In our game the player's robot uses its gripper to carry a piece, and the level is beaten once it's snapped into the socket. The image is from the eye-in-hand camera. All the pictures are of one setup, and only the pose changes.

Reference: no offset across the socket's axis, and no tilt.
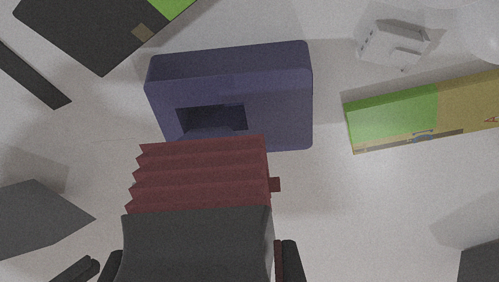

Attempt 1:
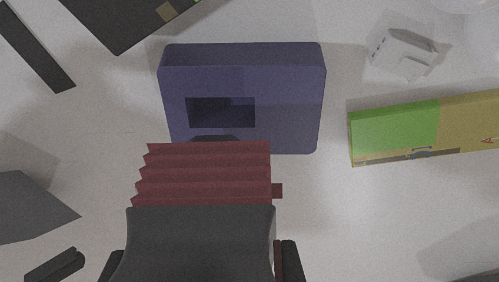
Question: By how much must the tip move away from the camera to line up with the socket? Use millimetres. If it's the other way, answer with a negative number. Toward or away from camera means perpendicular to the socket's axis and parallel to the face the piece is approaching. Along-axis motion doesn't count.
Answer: -7.1
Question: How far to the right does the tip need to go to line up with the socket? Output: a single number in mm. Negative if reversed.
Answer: +0.8
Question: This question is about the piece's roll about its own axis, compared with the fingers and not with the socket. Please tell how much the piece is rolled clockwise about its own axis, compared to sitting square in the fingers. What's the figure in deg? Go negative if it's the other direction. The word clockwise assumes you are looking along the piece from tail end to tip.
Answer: +4.1
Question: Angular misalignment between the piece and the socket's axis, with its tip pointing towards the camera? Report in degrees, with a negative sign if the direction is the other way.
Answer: 0.0
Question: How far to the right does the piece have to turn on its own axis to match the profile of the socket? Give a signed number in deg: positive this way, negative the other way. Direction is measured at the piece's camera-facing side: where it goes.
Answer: +1.5
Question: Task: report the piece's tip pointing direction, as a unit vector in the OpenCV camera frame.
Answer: [0.01, -0.69, 0.73]
